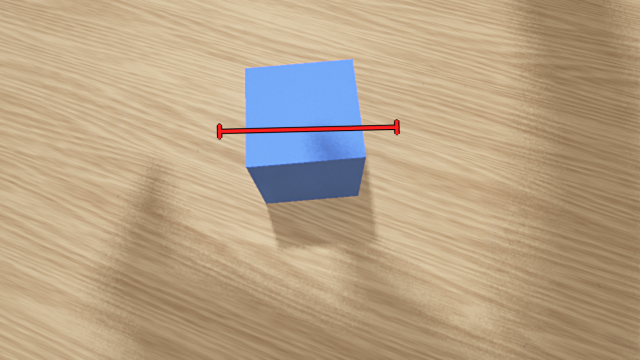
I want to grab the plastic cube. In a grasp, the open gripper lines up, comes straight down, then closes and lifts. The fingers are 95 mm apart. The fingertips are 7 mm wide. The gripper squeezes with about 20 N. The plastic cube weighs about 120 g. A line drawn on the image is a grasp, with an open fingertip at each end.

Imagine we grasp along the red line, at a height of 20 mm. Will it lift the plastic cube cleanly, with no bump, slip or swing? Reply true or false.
true
